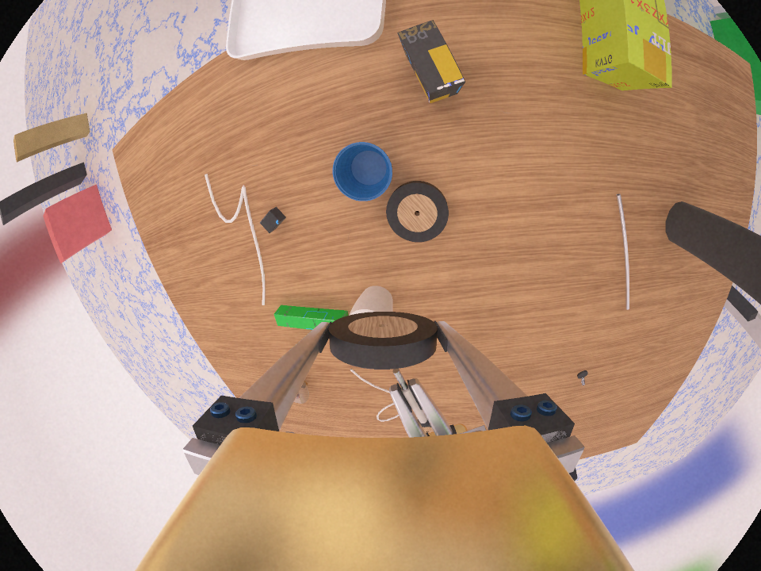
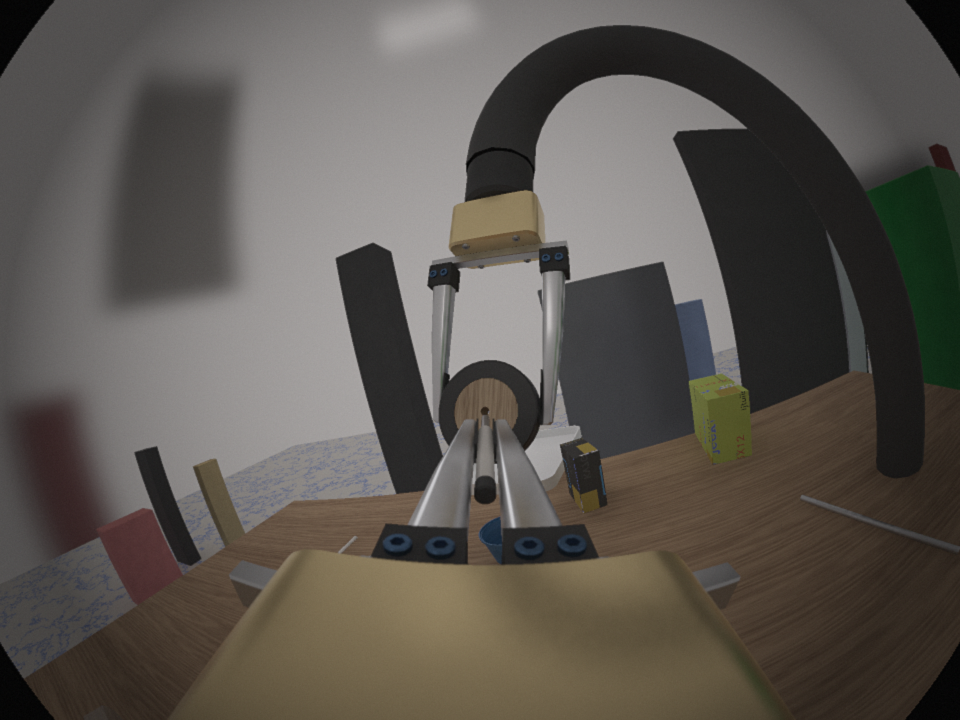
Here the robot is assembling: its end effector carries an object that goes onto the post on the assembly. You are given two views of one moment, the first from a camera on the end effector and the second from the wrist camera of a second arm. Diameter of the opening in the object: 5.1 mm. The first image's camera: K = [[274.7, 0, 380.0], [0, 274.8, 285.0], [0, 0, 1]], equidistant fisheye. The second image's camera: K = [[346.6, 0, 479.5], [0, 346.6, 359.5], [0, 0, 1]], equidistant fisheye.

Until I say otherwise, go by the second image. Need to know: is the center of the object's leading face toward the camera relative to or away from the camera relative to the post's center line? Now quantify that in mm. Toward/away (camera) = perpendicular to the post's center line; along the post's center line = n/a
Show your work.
The second image: leading end at (484, 411), post at (485, 418)
The first image: leading end at (383, 346), post at (395, 370)
Let g be the gap along the axis, d the offset away from the second image's camera, and s the offset to the right in the second image
s ≈ -0.3 mm
In the second image it looks 4.2 mm out along the axis: 0.3 g - 0.95 d = 4.2
In the first image it looks 15.4 mm out along the axis: 0.67 g + 0.72 d - 0.18 s = 15.4
Solving: g = 20.6 mm, d = 2.1 mm
Answer: 2.1 mm away
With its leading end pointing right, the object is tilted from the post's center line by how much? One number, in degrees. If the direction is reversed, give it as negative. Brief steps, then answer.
Leading end at (484, 411)
10 mm back along its center line: (491, 413)
If it were straight, that would be at (484, 406)
The difference has a component of 6.1 px right
At about 1.73 px/mm, that's 6.1 / 1.73 = 3.5 mm
Its back end leans asin(3.5 / 10) = 20° that way, so its leading end points left
Answer: -20
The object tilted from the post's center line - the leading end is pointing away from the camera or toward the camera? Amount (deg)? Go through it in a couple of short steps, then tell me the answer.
Leading end at (484, 411)
10 mm back along its center line: (491, 413)
If it were straight, that would be at (484, 406)
The difference has a component of 6.1 px away from the camera
At about 1.66 px/mm, that's 6.1 / 1.66 = 3.7 mm
Its back end leans asin(3.7 / 10) = 22° that way, so its leading end points toward the camera
Answer: 22° toward
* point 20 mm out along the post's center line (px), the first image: (384, 349)
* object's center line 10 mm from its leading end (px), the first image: (383, 329)
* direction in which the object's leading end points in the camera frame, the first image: [0.01, 0.99, 0.17]
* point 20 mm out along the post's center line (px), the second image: (485, 407)
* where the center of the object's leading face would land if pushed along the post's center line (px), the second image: (484, 422)
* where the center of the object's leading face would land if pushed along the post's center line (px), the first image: (394, 368)
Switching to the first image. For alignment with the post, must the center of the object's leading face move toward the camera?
yes
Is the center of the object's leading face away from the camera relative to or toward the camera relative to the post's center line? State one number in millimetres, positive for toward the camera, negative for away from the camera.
-2.1
